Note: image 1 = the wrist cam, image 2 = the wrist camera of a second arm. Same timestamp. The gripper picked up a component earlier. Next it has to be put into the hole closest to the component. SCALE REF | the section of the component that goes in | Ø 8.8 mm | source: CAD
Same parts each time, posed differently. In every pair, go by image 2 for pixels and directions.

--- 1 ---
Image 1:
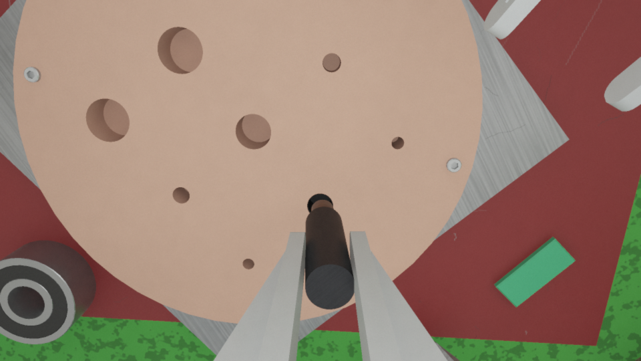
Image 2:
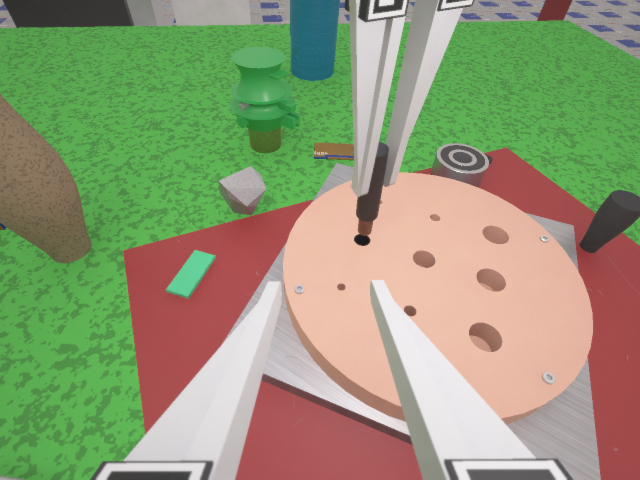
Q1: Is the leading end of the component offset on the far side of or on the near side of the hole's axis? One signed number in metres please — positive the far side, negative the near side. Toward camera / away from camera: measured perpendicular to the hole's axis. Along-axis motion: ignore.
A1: -0.0021

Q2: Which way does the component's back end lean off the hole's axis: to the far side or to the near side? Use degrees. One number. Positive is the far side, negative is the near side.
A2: -1.5

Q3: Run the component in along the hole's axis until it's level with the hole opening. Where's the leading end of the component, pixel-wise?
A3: (362, 242)

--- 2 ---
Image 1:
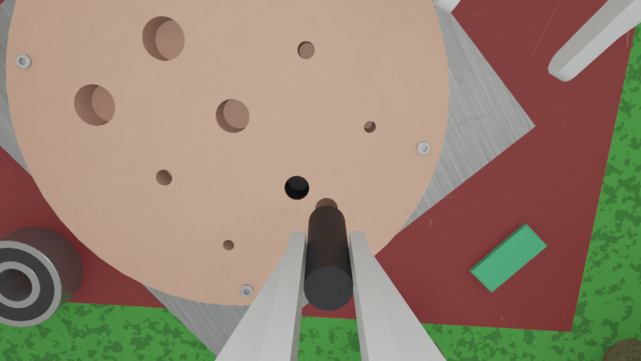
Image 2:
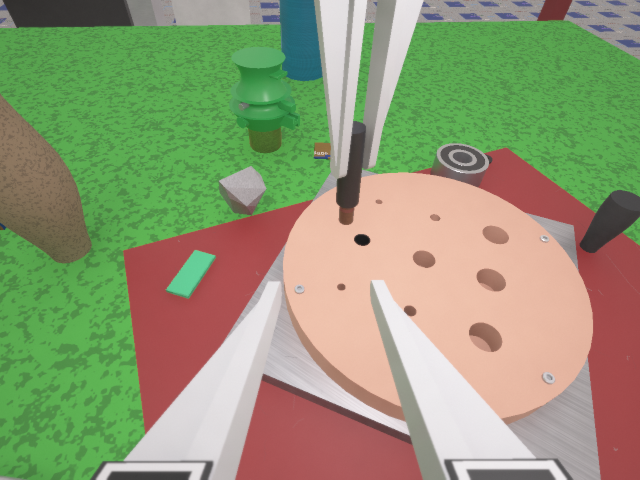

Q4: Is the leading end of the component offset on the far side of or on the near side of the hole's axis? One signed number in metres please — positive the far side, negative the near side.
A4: -0.0055

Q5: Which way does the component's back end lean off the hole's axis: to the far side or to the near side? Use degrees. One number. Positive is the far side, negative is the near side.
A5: 2.3

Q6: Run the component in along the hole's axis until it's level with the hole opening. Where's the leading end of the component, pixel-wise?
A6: (343, 243)

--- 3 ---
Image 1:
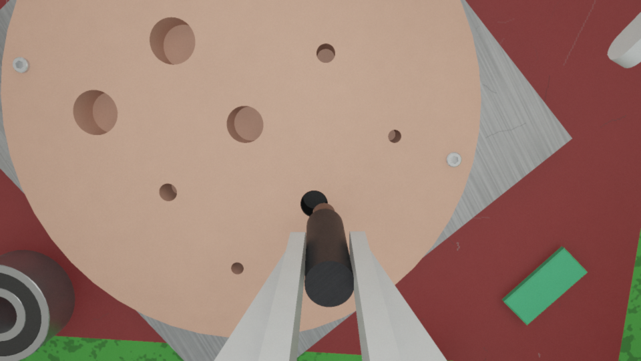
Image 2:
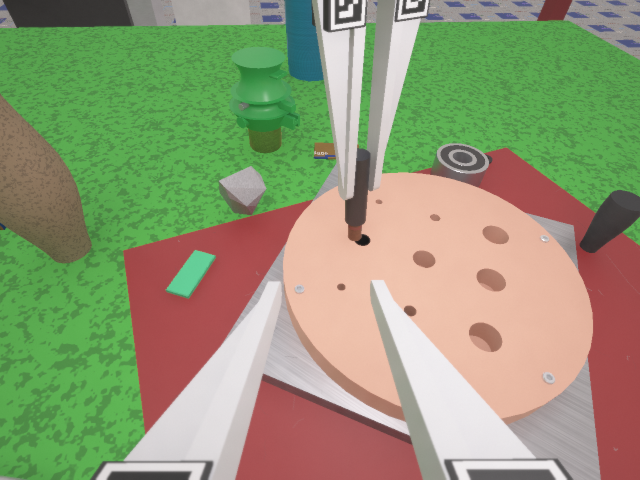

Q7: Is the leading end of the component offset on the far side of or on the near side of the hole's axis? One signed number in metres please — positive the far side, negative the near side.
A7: 0.0004

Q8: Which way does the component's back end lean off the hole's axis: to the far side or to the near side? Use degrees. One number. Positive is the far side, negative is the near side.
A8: 2.9

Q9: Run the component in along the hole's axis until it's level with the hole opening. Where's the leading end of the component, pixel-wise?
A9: (354, 238)

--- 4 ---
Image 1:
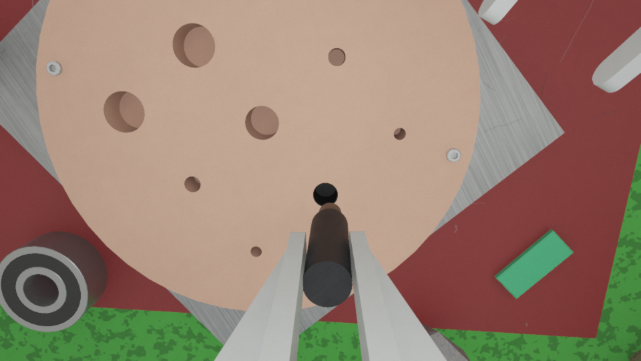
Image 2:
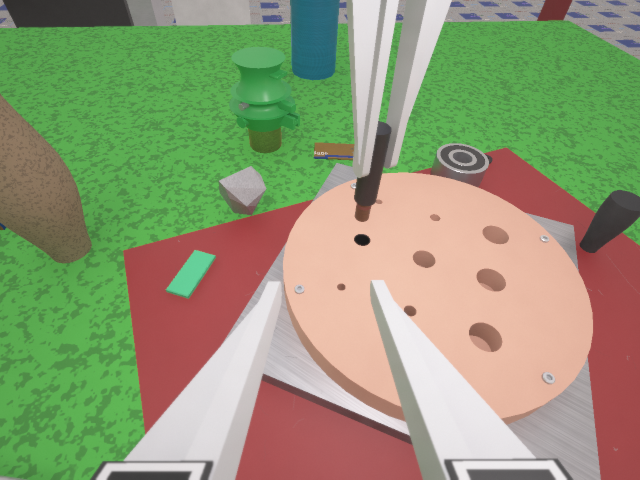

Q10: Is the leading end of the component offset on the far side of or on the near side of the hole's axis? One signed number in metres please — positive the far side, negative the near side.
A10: 0.0003

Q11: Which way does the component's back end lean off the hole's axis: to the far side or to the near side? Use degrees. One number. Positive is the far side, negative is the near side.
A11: 0.4

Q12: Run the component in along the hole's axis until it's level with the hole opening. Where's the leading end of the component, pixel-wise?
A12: (358, 238)

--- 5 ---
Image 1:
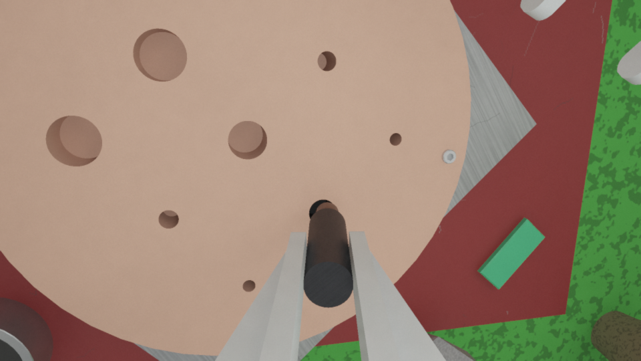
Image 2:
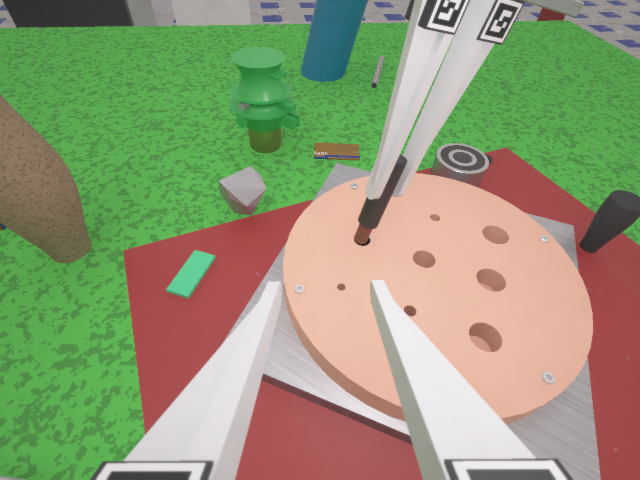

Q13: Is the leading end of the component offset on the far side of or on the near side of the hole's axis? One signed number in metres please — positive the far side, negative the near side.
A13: -0.0011

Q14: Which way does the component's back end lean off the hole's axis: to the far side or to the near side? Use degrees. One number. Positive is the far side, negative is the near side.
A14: 8.7

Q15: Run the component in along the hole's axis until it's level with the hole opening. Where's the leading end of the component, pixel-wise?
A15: (360, 240)

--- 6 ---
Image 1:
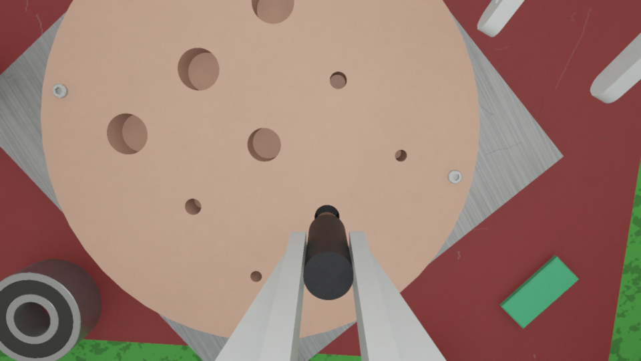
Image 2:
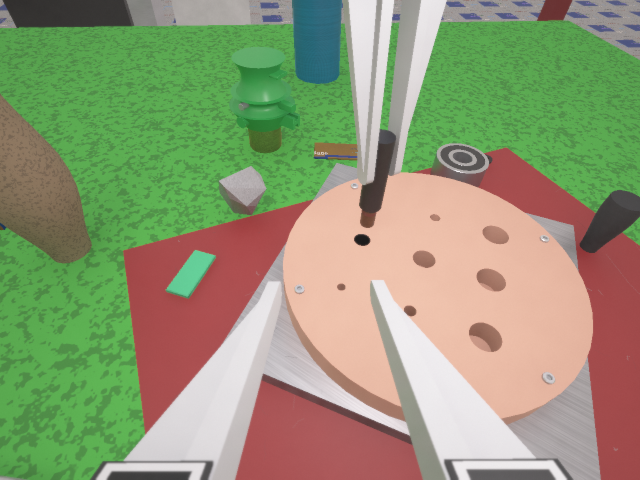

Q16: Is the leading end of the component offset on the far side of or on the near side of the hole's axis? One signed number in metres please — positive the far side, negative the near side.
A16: -0.0009

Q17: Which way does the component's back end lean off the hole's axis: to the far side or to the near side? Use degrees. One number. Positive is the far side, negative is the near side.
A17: -0.3

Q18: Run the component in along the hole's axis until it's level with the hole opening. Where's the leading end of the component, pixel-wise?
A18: (363, 241)
